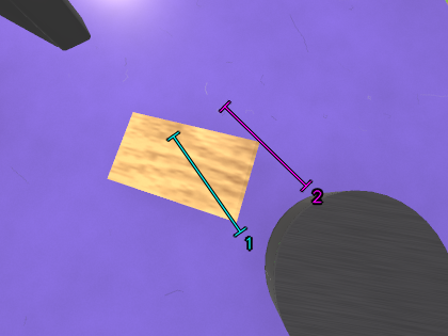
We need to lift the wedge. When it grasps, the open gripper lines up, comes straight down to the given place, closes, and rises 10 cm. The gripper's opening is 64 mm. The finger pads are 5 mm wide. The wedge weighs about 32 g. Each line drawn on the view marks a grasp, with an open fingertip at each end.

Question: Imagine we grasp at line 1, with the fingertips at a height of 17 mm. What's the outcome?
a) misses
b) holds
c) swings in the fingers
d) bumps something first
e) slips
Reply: e
